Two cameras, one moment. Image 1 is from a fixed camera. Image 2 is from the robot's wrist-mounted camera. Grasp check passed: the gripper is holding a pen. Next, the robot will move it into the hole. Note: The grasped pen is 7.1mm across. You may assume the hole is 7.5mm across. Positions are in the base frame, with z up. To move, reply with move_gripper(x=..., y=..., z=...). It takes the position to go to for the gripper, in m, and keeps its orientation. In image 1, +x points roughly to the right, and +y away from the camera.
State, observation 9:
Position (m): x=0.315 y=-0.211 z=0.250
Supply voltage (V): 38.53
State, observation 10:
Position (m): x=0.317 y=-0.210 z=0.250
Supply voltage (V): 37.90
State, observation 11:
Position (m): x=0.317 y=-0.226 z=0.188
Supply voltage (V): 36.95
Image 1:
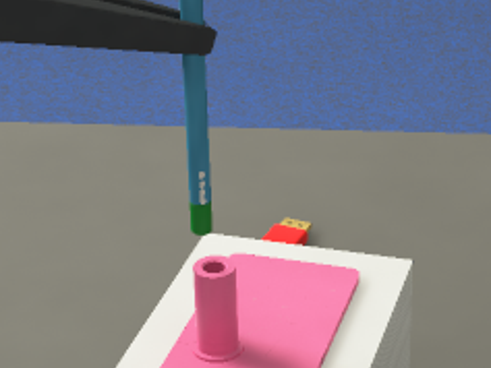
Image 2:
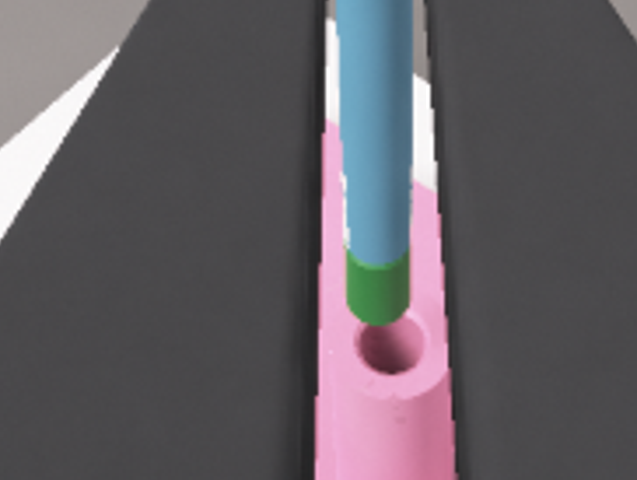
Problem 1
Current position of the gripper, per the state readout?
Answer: x=0.317 y=-0.226 z=0.188
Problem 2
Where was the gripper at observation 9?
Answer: x=0.315 y=-0.211 z=0.250
